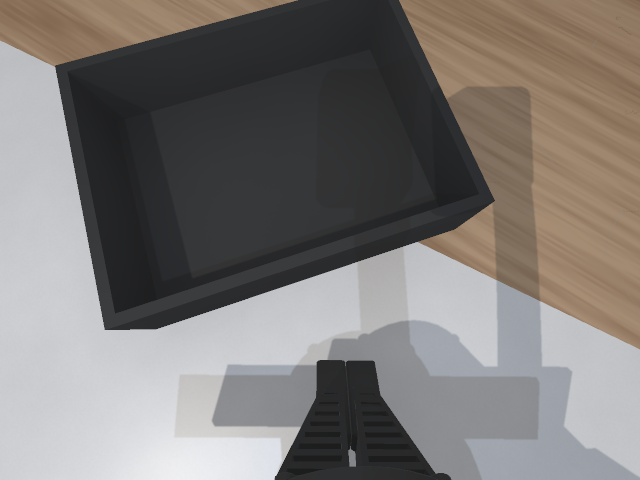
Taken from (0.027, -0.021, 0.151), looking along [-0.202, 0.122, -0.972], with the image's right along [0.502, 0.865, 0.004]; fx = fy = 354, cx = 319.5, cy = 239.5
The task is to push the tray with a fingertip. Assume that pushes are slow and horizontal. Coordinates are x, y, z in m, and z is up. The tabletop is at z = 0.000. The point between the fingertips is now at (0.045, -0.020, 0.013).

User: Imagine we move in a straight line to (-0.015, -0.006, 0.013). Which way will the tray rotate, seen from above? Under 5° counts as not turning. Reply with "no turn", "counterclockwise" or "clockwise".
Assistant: no turn

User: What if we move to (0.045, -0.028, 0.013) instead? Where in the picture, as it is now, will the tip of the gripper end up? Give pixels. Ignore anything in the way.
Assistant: (325, 379)

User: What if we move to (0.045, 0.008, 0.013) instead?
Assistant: (409, 327)
